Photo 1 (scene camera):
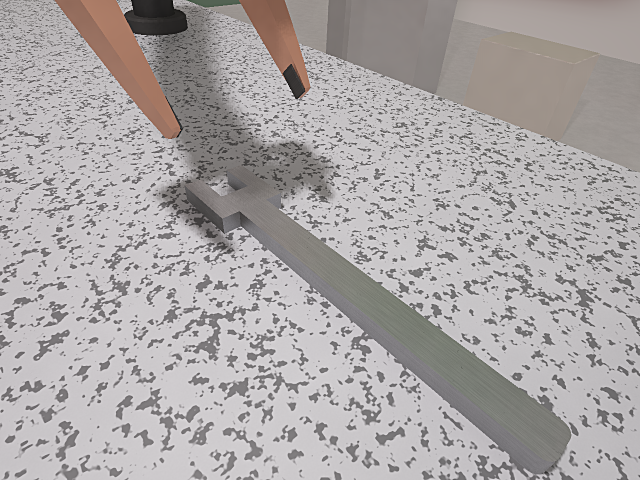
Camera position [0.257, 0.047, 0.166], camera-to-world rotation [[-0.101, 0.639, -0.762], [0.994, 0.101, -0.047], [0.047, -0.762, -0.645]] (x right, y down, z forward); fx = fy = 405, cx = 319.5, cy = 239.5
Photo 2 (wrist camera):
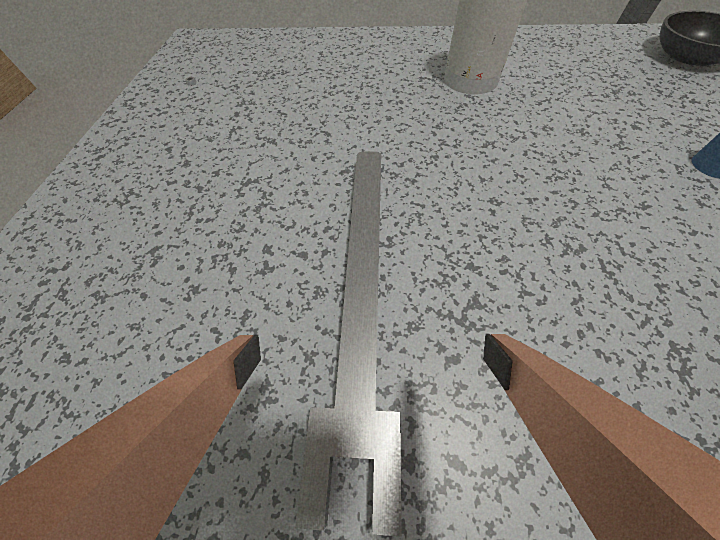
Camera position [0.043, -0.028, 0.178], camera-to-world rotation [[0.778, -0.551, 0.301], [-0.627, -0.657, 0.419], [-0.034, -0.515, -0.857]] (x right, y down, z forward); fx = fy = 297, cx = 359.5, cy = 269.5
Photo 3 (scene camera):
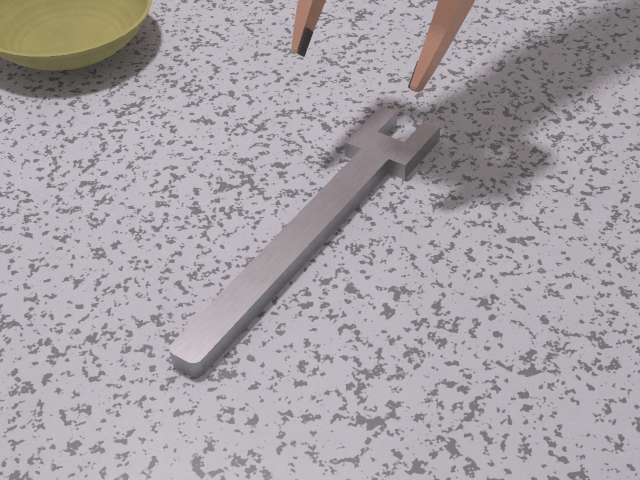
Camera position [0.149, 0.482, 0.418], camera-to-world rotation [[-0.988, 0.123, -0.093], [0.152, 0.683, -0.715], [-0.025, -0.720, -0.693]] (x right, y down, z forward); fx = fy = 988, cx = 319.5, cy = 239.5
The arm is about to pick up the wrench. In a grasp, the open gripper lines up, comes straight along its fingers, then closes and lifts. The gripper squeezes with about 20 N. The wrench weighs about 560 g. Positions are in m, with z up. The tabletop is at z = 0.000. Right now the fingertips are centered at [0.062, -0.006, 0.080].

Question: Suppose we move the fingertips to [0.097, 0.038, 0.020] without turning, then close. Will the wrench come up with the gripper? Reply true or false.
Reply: false
